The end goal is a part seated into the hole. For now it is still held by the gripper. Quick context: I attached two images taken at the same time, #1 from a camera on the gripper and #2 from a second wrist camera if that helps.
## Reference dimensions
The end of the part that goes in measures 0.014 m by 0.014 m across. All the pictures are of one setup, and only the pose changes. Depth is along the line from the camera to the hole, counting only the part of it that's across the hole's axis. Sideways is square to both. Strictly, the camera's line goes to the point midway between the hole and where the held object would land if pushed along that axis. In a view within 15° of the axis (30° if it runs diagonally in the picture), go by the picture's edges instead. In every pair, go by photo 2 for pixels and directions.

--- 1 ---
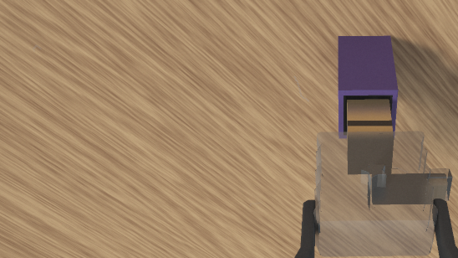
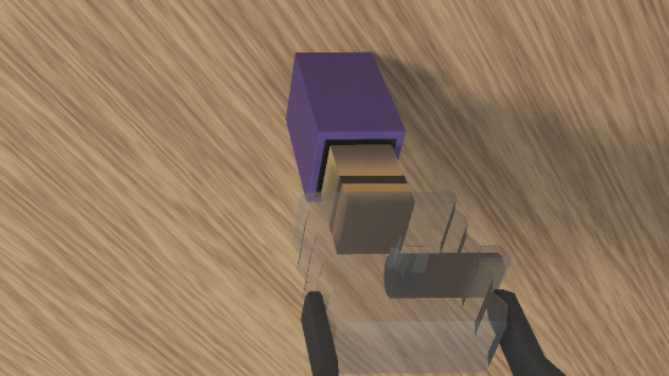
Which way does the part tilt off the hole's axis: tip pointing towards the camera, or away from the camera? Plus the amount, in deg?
0°
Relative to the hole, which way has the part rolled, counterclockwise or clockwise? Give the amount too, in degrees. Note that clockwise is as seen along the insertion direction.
0°
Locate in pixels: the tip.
[354, 169]

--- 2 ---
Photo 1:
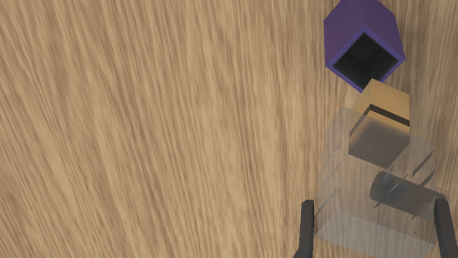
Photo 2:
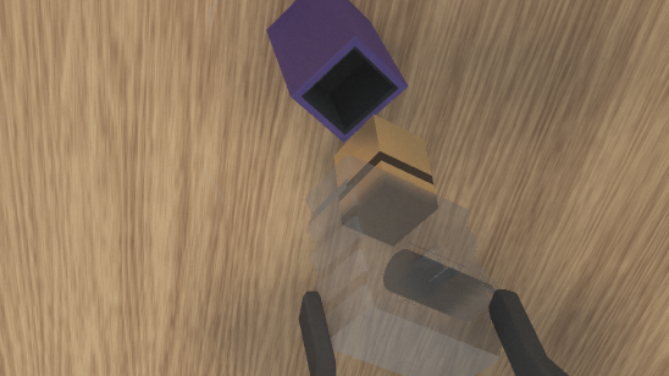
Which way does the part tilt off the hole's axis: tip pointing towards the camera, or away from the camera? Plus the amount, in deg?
6° towards
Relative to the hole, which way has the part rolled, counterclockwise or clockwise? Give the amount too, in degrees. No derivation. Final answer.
14° counterclockwise
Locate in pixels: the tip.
[377, 145]

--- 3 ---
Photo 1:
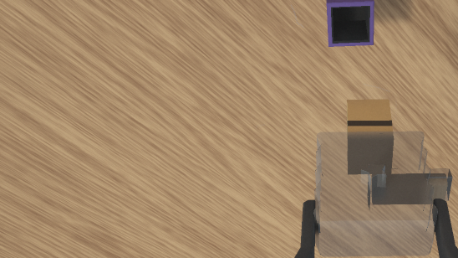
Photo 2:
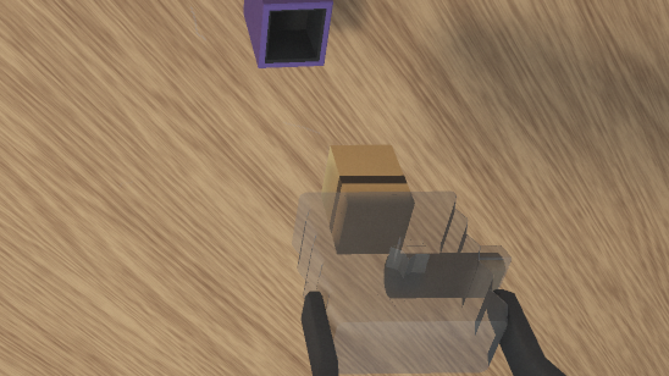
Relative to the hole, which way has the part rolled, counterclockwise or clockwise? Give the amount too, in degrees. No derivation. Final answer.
1° clockwise
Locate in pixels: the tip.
[354, 169]

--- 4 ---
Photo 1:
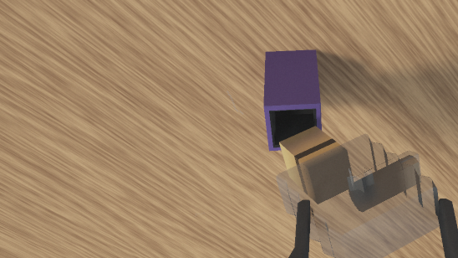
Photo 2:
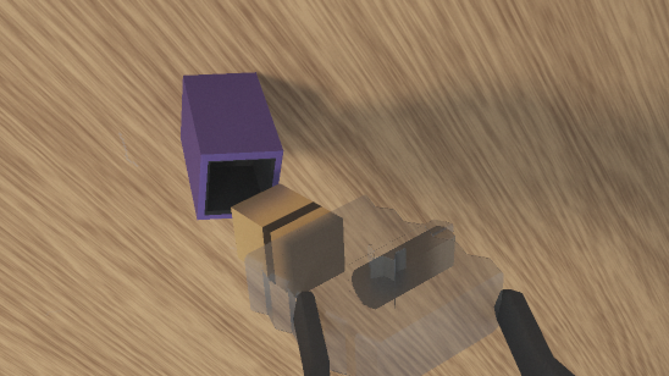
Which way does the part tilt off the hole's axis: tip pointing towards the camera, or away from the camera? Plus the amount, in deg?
4° away
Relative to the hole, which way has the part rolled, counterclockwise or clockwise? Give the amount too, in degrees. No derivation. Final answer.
8° counterclockwise
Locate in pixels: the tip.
[257, 220]

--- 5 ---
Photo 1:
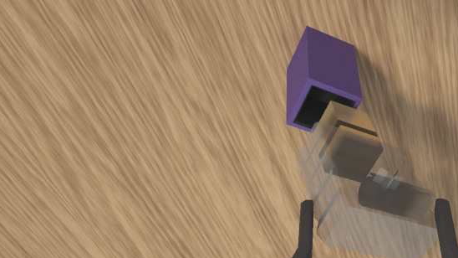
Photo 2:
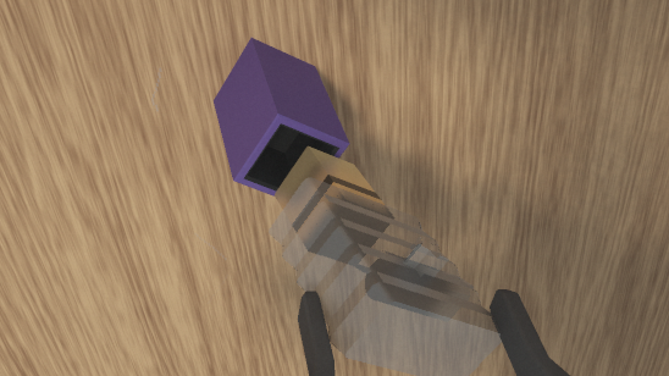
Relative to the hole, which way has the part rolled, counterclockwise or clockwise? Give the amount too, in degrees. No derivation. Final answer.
2° clockwise
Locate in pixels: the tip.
[313, 178]

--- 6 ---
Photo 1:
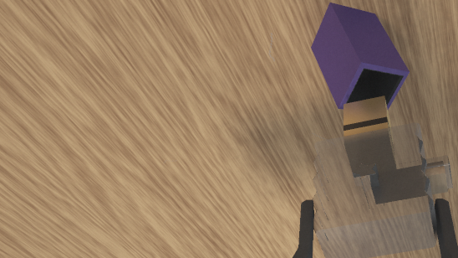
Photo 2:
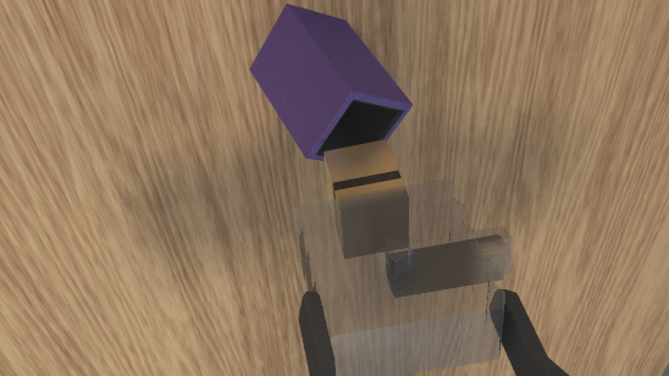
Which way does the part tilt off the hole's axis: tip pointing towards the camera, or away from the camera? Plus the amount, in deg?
16° away
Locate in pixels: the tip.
[355, 169]
